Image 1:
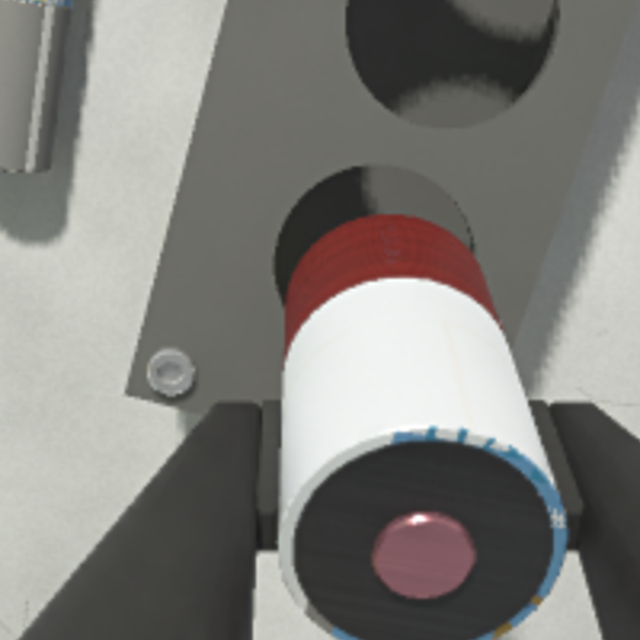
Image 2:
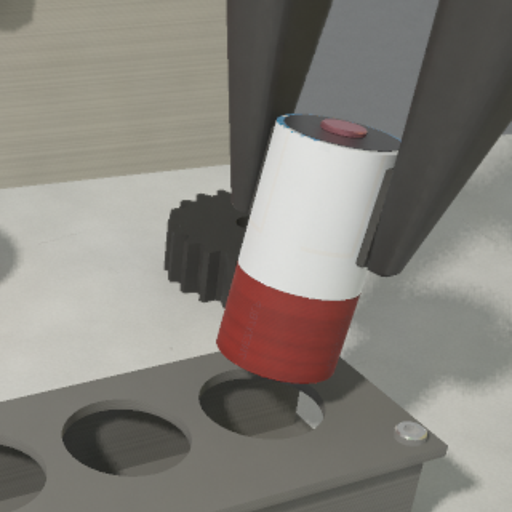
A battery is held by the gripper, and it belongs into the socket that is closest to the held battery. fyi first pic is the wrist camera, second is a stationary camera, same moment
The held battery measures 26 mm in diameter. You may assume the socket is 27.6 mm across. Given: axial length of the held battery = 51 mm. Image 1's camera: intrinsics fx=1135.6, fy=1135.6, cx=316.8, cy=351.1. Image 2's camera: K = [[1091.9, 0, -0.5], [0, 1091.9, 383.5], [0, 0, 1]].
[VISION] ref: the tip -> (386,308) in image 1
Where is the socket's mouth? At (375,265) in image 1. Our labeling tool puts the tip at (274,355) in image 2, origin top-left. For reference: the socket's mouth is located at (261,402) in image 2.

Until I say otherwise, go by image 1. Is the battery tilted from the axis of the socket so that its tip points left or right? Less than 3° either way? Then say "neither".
neither
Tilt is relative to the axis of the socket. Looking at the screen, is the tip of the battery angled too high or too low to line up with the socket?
Too high
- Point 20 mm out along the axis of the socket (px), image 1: (388,302)
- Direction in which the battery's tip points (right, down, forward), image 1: [-0.01, -0.47, 0.88]
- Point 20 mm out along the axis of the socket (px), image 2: (272,324)
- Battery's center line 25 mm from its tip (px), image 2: (306,249)
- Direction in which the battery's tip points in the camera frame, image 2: [-0.15, 0.87, 0.47]
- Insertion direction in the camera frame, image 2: [0.01, 0.83, 0.56]
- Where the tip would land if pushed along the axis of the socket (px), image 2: (268,395)
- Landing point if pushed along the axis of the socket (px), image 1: (379,288)
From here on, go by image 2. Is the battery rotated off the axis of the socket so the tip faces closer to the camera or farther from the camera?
Closer
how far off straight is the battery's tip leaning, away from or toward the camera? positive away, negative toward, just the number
-8°
